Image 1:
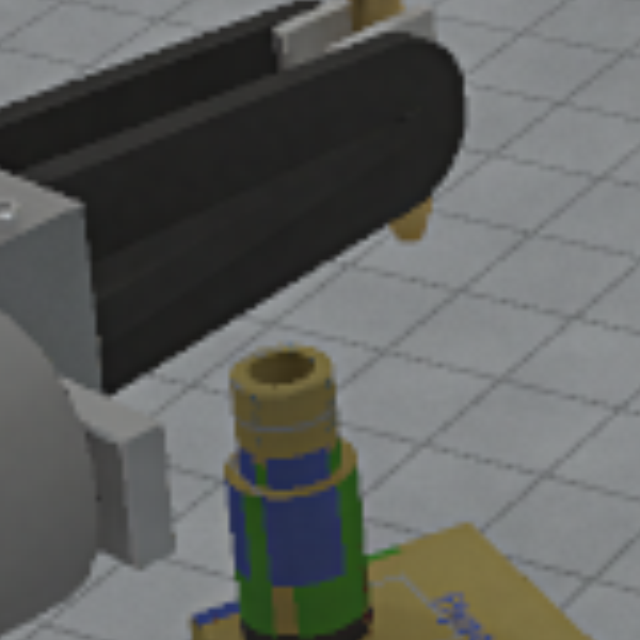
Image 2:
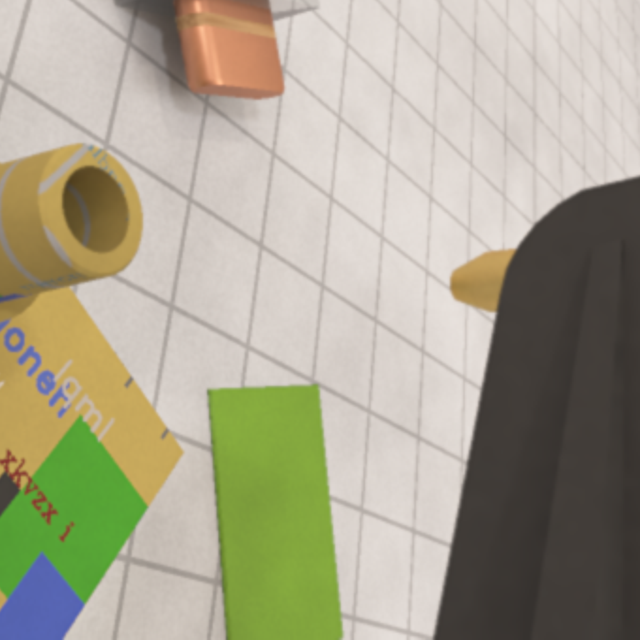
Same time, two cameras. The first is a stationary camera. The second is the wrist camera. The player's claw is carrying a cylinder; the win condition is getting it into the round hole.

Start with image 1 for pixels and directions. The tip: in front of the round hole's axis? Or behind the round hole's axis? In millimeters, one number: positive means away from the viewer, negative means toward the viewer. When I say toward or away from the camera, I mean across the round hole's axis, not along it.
-18.1

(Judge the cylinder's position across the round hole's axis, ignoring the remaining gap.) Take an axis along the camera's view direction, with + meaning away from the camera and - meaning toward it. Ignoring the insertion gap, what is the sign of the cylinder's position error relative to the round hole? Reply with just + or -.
-

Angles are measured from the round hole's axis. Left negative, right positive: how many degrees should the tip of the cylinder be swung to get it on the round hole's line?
-3°

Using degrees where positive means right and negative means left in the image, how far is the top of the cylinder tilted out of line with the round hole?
-3°

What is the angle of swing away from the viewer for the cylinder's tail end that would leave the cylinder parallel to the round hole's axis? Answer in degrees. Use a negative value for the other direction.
5

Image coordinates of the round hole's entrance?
(280, 368)

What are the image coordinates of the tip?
(410, 235)

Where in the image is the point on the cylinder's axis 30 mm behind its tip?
(380, 33)

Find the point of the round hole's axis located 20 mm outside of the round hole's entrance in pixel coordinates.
(267, 234)

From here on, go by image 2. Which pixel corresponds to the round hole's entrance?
(96, 209)

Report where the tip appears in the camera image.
(457, 285)

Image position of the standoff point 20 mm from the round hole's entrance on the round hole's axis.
(266, 166)

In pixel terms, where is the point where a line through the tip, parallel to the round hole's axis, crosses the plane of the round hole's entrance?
(250, 328)

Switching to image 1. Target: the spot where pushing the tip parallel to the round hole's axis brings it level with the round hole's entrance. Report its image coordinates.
(426, 420)

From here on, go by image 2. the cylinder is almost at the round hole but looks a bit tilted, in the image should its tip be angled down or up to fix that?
its tip should be angled down.

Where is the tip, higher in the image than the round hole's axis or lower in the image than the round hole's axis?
Lower
